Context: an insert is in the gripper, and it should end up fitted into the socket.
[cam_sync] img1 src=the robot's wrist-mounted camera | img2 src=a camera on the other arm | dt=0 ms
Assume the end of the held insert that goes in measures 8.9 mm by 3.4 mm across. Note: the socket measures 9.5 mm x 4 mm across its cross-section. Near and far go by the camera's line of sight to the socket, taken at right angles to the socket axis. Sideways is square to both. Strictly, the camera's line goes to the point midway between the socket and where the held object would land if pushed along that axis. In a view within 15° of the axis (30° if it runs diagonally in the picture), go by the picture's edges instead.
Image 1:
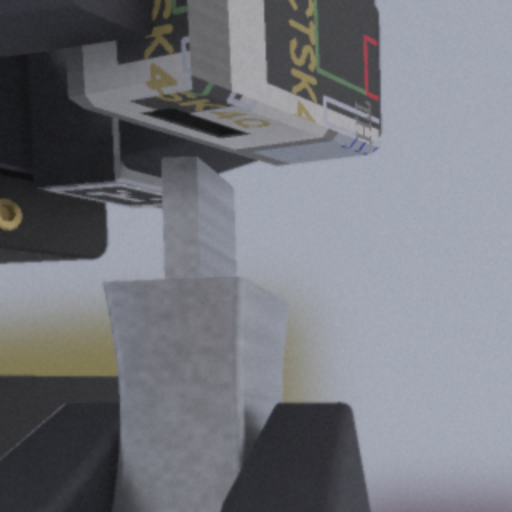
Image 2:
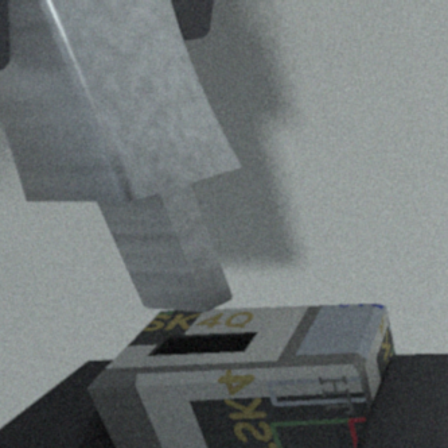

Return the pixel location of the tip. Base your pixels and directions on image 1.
[199, 172]

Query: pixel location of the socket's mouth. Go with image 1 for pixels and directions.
[198, 124]

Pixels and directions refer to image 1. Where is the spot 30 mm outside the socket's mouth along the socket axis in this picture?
[211, 413]

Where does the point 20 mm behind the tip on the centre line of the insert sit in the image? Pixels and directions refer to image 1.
[205, 363]

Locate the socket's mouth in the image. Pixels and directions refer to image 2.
[204, 343]

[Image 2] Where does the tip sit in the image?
[189, 303]

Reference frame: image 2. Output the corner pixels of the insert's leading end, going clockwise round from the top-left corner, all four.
[146, 308], [172, 296], [231, 299], [207, 312]

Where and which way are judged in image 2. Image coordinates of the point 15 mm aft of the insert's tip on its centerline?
[129, 160]

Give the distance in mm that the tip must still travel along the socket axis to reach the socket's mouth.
5 mm

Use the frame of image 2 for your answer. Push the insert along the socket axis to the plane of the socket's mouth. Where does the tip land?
[203, 343]

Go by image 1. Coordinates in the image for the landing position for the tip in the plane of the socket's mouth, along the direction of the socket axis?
[197, 124]

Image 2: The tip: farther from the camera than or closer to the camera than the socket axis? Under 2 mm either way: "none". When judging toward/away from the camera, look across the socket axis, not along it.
none

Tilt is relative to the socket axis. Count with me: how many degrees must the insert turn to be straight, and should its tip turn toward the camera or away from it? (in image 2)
7.0 degrees, away from the camera.

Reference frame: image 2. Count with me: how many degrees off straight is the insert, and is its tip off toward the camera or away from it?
7.0 degrees, toward the camera.

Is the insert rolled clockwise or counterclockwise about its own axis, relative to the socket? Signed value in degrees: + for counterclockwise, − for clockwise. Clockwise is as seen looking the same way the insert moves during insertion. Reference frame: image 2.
-24.6

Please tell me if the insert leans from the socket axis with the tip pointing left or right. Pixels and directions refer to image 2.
right

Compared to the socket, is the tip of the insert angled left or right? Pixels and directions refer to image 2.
Right.
